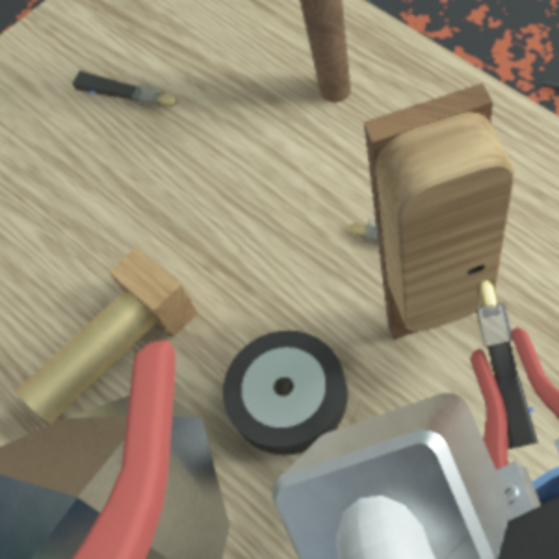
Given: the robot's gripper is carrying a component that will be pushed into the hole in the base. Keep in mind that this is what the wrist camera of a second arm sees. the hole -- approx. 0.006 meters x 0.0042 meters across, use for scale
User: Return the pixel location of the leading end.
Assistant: (483, 281)

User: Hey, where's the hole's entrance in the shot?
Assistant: (476, 269)

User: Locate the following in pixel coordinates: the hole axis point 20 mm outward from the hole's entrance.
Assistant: (502, 325)

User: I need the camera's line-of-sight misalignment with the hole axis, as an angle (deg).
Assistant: 66

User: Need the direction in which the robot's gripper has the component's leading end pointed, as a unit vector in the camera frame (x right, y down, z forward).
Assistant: [-0.21, -0.97, 0.13]

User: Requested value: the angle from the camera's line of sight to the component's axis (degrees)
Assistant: 82

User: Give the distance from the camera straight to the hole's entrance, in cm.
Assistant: 24.8 cm

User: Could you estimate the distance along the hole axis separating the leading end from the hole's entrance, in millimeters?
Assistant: 4.1

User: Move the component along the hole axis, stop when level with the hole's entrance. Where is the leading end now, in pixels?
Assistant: (478, 270)

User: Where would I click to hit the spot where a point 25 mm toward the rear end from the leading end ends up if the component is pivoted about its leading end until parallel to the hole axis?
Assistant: (517, 352)

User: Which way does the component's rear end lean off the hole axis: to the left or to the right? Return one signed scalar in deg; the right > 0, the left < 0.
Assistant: -12

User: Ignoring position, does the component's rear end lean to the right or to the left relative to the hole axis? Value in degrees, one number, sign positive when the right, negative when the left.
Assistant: -12

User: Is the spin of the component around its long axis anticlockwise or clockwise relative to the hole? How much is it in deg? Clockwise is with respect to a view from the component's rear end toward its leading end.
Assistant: Can't tell exactly from this view: probably between 17 deg clockwise and 33 deg anticlockwise. I'd look again from closer, or from another side.

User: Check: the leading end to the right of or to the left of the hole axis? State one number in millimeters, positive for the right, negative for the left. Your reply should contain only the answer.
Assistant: 0.5

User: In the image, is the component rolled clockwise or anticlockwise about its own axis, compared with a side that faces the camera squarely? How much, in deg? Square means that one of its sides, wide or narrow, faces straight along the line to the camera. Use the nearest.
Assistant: Hard to tell from this view: somewhere between 29 deg clockwise and 22 deg anticlockwise. A closer look or another angle would help.

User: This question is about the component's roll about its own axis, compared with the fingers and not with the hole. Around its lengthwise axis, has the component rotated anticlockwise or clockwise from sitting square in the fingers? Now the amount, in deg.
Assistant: Can't tell exactly from this view: probably between 36 deg clockwise and 15 deg anticlockwise. I'd look again from closer, or from another side.

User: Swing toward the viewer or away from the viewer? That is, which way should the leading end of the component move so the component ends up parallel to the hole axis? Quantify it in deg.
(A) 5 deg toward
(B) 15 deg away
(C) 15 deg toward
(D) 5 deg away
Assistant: B

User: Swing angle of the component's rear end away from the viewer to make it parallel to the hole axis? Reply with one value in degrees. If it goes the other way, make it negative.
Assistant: -15
